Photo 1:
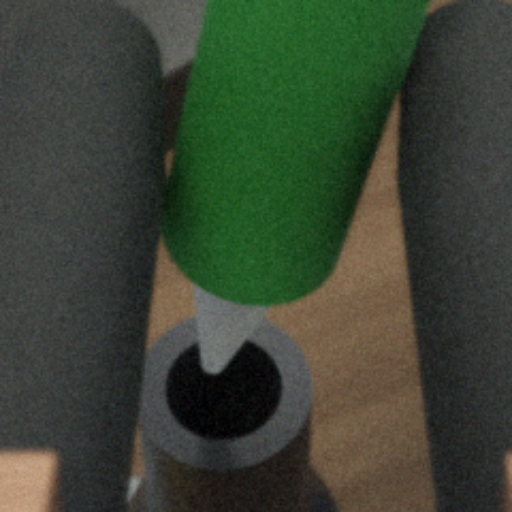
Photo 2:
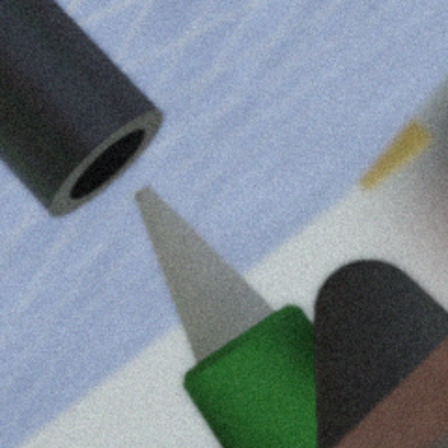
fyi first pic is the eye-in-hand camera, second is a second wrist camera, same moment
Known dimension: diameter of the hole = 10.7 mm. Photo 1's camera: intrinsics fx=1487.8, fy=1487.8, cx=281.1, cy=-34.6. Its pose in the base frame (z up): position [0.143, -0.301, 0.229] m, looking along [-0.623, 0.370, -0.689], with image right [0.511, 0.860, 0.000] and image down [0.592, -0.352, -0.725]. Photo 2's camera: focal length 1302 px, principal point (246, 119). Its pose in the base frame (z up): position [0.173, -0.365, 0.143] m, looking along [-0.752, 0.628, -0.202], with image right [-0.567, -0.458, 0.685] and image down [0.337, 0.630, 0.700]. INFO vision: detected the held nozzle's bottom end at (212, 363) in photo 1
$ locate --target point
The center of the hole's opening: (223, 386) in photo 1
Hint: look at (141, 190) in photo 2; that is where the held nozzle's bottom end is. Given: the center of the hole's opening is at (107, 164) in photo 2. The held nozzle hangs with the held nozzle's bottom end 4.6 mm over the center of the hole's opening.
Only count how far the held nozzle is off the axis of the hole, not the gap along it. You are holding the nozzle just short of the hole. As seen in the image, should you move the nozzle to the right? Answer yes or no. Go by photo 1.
Yes
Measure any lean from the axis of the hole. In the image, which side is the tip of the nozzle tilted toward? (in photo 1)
Left
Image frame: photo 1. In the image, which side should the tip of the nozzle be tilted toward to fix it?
Right
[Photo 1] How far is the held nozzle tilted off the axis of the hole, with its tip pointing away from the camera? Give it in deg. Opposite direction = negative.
-1
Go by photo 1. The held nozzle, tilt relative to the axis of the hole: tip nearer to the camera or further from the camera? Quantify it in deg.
nearer, 1 degree
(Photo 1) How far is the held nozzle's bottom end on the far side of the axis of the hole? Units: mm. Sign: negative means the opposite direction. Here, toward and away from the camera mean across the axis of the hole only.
-0.4
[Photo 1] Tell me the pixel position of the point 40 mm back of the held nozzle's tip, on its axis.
(303, 48)
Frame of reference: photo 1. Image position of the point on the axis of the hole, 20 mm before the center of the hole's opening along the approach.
(217, 257)
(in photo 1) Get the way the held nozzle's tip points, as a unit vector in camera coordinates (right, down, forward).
[-0.19, 0.73, 0.65]
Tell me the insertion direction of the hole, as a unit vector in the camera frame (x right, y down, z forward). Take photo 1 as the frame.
[0.00, 0.73, 0.69]
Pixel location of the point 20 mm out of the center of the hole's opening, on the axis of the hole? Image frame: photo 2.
(236, 301)
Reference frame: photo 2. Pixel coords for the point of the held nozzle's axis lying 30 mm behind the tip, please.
(299, 434)
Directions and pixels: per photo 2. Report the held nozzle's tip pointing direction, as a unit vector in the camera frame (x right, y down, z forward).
[-0.55, -0.82, 0.14]
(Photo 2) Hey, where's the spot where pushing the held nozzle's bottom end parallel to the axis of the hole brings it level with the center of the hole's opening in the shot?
(111, 158)
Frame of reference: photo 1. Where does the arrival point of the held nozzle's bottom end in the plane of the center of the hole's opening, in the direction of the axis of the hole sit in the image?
(214, 391)
